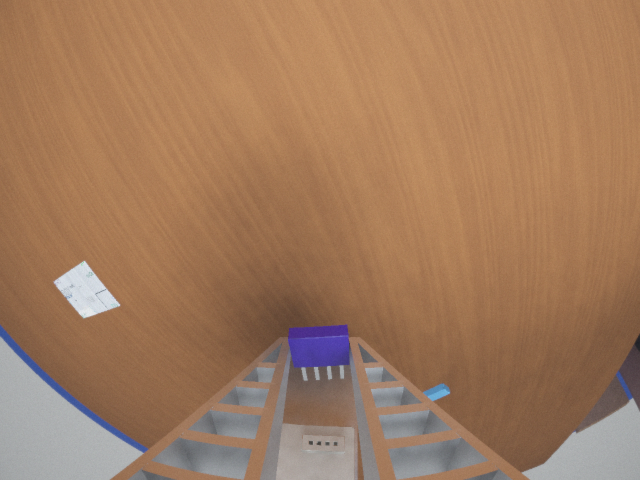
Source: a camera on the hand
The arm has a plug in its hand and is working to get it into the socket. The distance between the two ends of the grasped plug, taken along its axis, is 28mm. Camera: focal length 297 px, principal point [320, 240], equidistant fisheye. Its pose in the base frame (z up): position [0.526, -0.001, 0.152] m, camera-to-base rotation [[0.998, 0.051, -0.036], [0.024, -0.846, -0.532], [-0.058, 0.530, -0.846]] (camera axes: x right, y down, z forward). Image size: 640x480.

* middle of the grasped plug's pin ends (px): [323, 378]
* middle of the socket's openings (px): [323, 443]
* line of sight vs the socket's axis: 18.7°
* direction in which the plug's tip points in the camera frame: [0.09, 0.89, 0.44]
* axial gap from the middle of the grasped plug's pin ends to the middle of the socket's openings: 78.8 mm
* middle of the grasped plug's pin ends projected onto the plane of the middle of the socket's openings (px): [324, 439]
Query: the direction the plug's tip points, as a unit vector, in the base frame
[0.11, -0.99, 0.09]
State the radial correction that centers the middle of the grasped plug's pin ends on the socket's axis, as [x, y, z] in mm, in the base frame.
[-0.3, 0.0, 2.8]
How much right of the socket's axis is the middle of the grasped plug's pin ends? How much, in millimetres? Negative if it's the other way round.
0.5
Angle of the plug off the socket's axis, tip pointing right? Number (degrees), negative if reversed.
4.3
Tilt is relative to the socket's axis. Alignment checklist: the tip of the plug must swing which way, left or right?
left
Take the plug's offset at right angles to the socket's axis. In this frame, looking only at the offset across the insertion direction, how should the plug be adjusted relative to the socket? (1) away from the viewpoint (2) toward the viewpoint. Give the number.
2
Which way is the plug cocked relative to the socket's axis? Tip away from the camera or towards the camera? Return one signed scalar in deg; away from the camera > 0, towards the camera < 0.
-5.6
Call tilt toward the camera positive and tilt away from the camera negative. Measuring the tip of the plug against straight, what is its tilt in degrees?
+5.6°
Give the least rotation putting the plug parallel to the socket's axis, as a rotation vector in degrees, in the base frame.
[5, 0, -5]
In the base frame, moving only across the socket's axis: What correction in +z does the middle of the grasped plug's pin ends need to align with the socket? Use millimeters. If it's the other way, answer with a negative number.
2.8
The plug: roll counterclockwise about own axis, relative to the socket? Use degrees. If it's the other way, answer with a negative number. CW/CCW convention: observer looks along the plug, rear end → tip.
3.3
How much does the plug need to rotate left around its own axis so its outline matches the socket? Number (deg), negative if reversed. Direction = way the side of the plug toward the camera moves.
3.3
